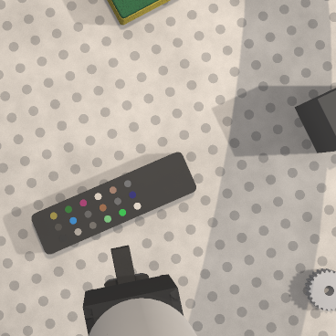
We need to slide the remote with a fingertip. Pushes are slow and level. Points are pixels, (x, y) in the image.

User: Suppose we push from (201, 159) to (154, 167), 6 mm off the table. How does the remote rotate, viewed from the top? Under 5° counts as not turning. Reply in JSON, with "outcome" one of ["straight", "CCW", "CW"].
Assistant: {"outcome": "CCW"}
